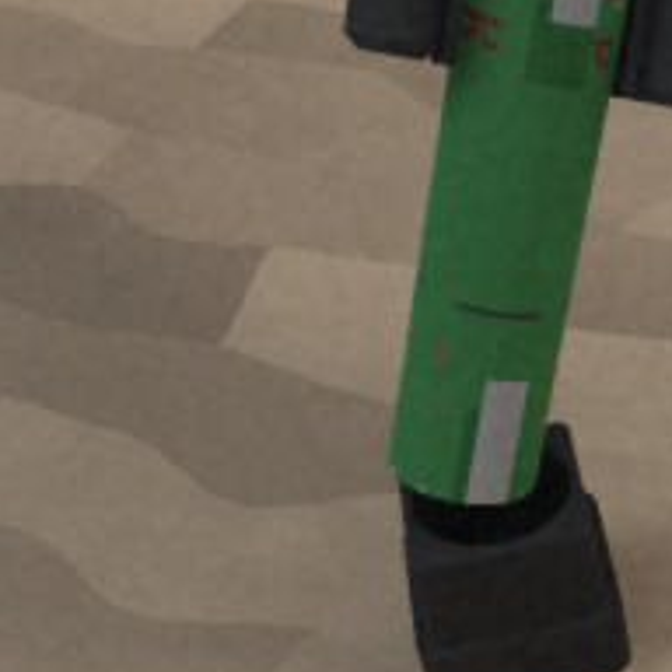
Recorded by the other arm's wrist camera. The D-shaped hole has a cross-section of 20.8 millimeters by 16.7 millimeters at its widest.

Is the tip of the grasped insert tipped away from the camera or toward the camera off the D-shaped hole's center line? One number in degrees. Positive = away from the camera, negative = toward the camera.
-13

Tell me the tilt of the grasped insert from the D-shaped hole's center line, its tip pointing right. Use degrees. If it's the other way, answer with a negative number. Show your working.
Tip at (462, 469)
50 mm back along its center line: (528, 90)
If it were straight, that would be at (378, 130)
The difference has a component of 158.3 px right
At about 8.96 px/mm, that's 158.3 / 8.96 = 17.7 mm
Its rear end leans asin(17.7 / 50) = 21° that way, so its tip points left
=> -21

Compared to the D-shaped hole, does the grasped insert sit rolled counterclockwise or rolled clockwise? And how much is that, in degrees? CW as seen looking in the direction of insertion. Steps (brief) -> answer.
Across its tip, its midline runs from (388, 456) to (534, 482)
Matched to the D-shaped hole, that would run from (388, 462) to (533, 476)
So it's rolled about 10° clockwise
=> clockwise, 10 degrees
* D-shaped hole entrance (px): (491, 490)
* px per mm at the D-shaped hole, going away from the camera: 5.1
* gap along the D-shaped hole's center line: 3.9 mm
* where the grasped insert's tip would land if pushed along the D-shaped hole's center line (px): (467, 491)
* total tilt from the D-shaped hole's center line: 24 degrees
